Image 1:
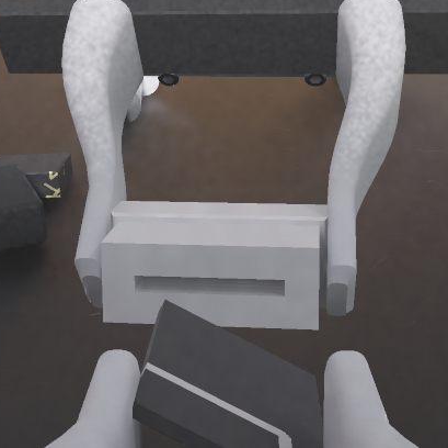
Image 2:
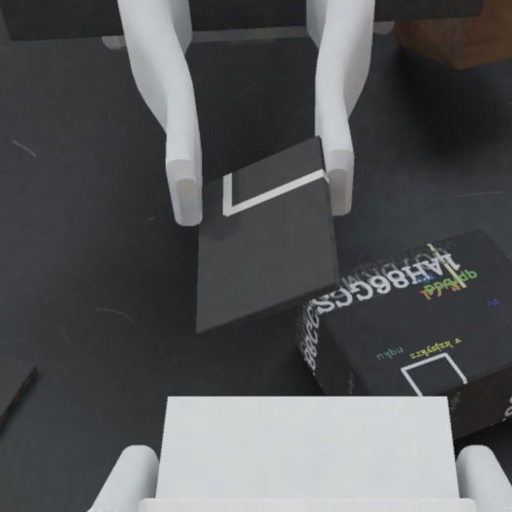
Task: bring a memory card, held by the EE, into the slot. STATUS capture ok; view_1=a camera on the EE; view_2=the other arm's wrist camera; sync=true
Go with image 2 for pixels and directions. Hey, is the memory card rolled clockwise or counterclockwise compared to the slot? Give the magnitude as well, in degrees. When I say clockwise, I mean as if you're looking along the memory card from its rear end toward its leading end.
28 degrees clockwise
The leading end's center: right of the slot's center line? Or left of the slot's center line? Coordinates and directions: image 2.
Left
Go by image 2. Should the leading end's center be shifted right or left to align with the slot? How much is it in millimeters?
6 mm right
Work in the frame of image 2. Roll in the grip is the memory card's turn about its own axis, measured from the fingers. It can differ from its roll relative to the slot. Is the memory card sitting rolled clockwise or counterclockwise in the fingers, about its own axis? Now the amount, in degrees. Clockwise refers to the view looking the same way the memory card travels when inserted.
28 degrees clockwise
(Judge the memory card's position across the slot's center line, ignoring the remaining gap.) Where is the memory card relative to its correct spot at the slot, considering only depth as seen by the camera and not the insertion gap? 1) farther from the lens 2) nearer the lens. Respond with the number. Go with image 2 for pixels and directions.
1
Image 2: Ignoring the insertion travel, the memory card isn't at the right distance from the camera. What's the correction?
Bring it closer to the camera.
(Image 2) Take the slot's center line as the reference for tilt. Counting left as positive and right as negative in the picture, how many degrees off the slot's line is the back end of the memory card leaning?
4°
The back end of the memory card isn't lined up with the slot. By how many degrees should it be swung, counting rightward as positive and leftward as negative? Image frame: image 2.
+4°
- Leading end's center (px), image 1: (237, 343)
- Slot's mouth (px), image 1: (208, 285)
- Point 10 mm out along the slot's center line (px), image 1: (201, 306)
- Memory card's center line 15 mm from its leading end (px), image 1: (234, 389)
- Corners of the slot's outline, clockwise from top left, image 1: (134, 275), (284, 280), (284, 296), (134, 291)
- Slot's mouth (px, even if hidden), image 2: (307, 421)
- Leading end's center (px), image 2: (266, 312)
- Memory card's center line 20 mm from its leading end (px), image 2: (262, 214)
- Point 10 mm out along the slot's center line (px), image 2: (307, 357)
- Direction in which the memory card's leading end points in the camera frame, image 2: [0.06, 0.77, -0.64]
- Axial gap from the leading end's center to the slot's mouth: 19 mm
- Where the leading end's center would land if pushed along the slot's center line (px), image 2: (262, 428)
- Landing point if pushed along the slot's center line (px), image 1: (246, 298)
